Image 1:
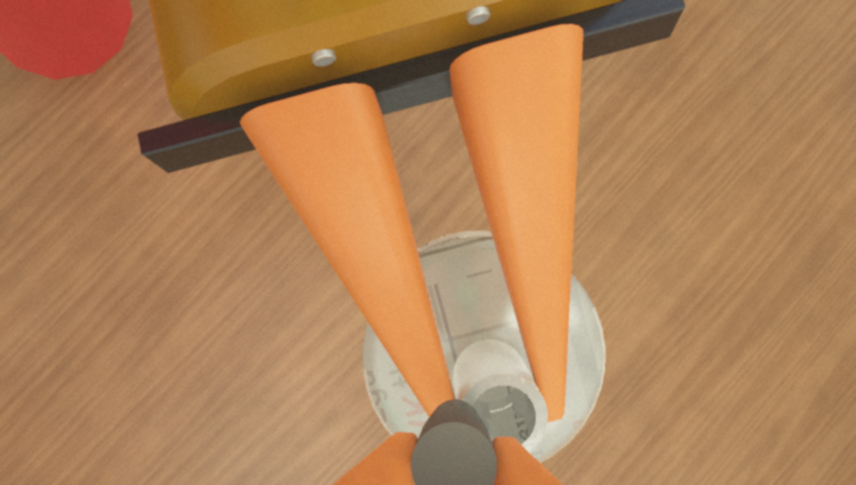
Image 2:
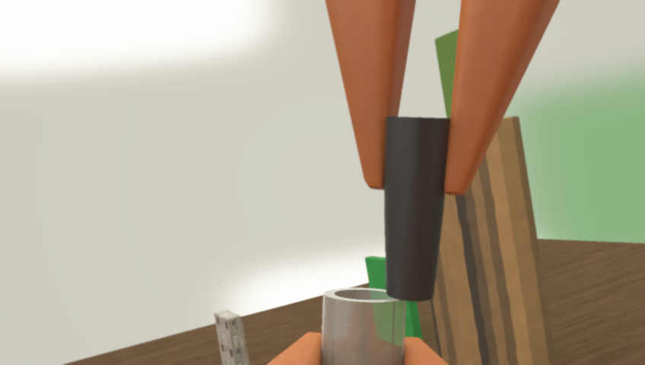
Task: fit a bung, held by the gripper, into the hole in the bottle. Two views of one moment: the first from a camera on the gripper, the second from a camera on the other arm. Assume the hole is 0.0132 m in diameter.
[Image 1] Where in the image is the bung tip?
(455, 424)
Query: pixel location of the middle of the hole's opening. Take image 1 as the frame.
(503, 417)
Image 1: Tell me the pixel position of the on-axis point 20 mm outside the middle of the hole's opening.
(513, 448)
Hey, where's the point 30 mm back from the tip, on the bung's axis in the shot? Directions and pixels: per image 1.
(454, 455)
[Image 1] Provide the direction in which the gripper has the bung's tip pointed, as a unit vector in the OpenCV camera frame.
[0.04, 0.05, 1.00]
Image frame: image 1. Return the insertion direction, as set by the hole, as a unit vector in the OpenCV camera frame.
[0.00, -0.06, 1.00]
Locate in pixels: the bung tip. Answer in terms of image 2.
(409, 294)
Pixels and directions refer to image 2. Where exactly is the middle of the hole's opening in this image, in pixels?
(364, 294)
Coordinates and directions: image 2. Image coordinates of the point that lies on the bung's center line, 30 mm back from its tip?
(416, 153)
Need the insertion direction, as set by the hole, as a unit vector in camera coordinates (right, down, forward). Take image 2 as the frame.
[-0.03, 1.00, -0.01]
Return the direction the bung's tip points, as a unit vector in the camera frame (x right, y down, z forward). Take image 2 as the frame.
[-0.03, 0.99, 0.11]
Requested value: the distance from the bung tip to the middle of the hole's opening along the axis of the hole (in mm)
0.7 mm
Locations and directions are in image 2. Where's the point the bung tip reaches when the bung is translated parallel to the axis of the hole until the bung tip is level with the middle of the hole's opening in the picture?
(409, 297)
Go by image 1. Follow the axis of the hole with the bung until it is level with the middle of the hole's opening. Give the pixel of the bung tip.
(455, 423)
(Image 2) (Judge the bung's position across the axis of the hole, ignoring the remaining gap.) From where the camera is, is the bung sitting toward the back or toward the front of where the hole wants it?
front
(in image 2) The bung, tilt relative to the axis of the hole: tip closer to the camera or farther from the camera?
farther
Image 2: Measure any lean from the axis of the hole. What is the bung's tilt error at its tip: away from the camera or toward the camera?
The tip is off by 7° away from the camera.
